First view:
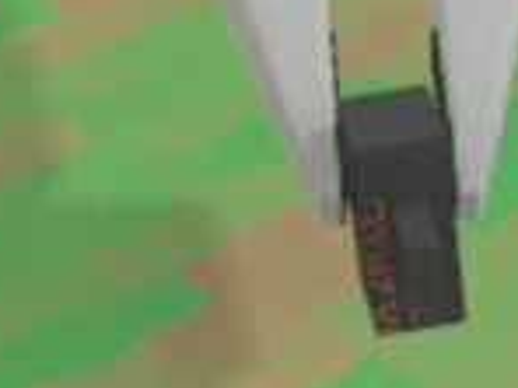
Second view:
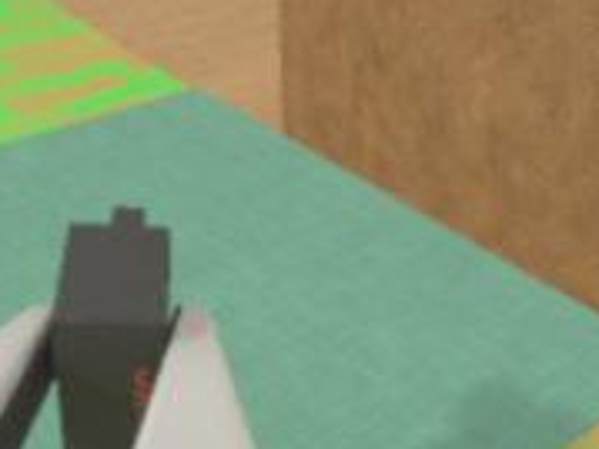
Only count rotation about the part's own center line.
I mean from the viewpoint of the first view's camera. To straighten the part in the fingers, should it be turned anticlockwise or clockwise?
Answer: Clockwise
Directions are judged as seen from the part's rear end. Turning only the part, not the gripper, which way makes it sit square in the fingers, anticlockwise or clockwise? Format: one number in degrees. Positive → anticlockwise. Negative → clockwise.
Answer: 7
